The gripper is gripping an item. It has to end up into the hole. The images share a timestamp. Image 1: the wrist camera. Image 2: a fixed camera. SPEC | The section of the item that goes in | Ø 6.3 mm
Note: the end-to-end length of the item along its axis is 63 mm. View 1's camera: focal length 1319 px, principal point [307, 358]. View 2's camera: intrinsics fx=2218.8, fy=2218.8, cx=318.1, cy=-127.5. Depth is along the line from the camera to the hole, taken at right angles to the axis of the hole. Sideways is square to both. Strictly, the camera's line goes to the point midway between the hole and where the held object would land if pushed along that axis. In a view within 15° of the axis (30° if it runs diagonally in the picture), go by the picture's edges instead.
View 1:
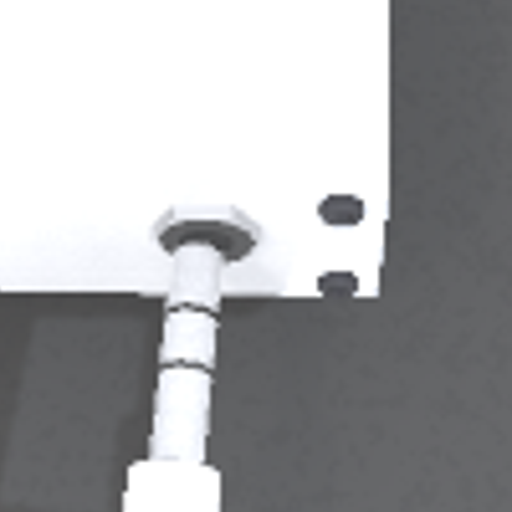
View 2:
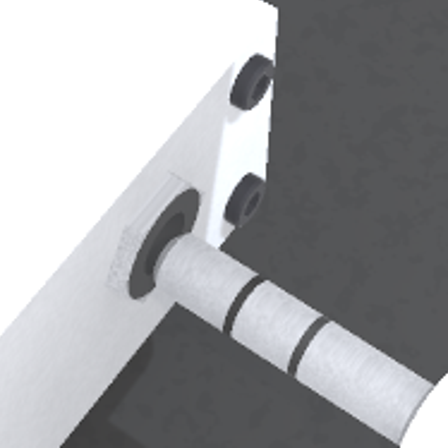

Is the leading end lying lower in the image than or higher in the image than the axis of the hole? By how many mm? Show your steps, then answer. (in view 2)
Leading end at [167, 256], hole at [164, 243]
Gap along the axis ≈ 1.1 mm
Pushed straight in, it lands at [158, 251]
Its miss has a component of 9.6 px down in the image
Scale that way ≈ 10.41 px/mm
Offset = 9.6 / 10.41 = 0.9 mm
Answer: lower, 0.9 mm
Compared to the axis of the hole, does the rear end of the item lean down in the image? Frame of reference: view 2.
yes
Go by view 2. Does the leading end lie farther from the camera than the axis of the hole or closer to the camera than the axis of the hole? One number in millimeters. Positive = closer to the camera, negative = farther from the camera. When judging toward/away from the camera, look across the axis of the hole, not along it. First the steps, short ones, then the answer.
View 2: leading end at [167, 256], hole at [164, 243]
View 1: leading end at [198, 250], hole at [207, 242]
Let g be the gap along the axis, d the offset away from view 2's camera, and s the offset downward in view 2
s ≈ 0.9 mm
In view 2 it looks 0.9 mm out along the axis: 0.95 g + 0.3 d = 0.9
In view 1 it looks -1.0 mm across the axis (right is positive): 0.55 d - 0.84 s = -1.0
Solving: g = 1.1 mm, d = -0.4 mm
Answer: 0.4
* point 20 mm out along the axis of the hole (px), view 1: [199, 388]
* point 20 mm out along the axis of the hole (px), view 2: [337, 345]
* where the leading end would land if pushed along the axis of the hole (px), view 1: [199, 242]
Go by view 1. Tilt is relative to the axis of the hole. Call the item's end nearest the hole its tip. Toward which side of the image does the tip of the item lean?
Right
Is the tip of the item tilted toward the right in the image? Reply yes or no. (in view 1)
yes
